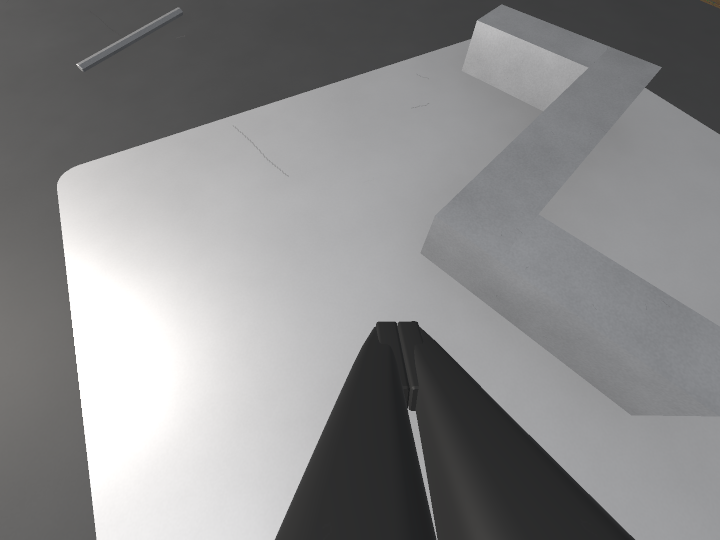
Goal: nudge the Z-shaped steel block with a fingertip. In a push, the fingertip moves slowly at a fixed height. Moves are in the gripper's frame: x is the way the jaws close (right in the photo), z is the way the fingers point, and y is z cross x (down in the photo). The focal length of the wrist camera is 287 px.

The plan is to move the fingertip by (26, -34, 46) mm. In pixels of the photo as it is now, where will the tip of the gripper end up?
(448, 200)

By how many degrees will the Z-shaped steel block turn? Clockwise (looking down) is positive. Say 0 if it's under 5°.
7
